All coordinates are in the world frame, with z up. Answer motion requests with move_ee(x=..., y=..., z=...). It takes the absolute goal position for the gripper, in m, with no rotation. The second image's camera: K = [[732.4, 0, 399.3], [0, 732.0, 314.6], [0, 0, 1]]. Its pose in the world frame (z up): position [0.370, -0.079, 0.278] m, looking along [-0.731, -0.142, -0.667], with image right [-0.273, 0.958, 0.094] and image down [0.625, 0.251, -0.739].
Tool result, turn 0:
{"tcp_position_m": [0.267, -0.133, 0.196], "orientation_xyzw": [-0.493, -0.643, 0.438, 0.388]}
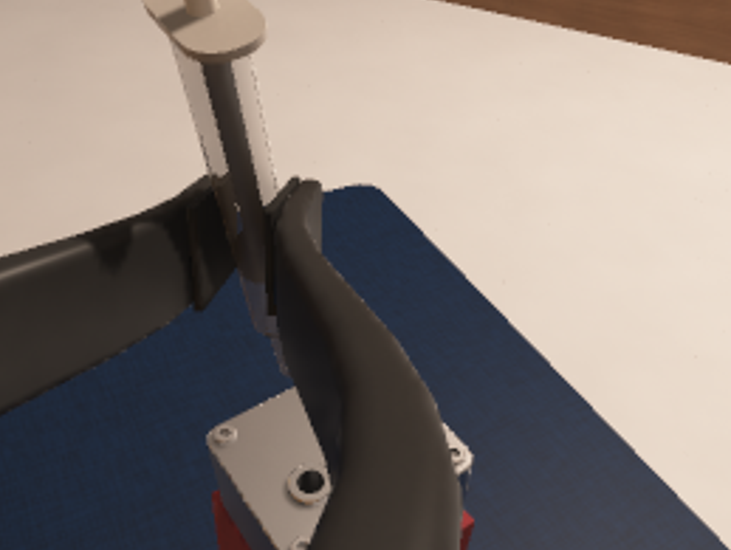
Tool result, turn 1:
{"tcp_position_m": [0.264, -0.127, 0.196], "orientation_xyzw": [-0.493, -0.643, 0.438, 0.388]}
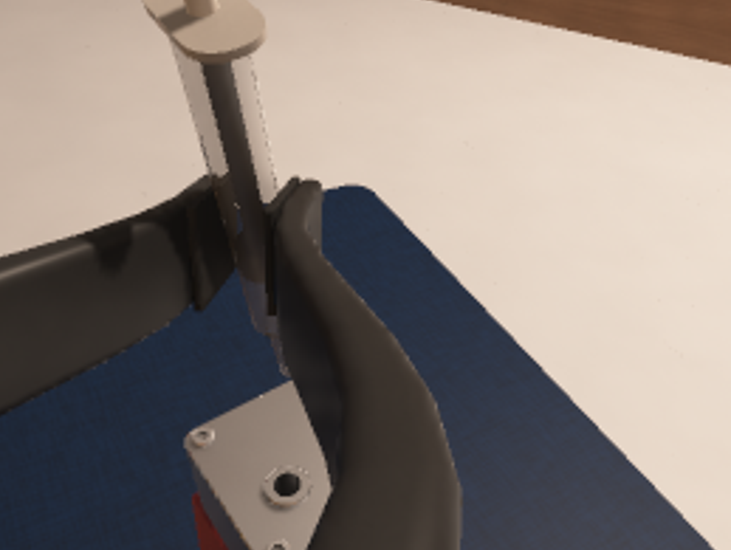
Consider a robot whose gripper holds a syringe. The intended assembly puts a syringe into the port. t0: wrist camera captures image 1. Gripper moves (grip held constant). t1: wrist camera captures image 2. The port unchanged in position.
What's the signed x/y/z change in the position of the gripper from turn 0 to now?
[-0.003, 0.006, 0.000]
